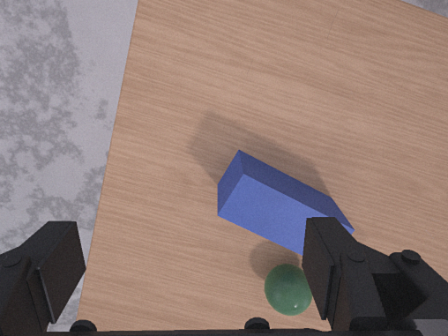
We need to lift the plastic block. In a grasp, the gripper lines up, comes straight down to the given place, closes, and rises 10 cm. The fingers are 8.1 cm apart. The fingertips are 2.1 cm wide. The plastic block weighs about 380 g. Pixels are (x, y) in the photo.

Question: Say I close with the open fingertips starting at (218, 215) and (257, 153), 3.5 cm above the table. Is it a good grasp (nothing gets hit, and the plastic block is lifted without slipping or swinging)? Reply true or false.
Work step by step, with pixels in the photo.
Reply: Way in: clear.
The fingers overlap it by 3.1 cm from their tips.
Width at the pads: 4.9 cm
Once gripped, the pads press on it head-on.
Weight: about 380 g
Center of mass: (280, 205), 5.7 cm horizontally from the middle of where it's gripped
The pads can hold that.
Answer: true
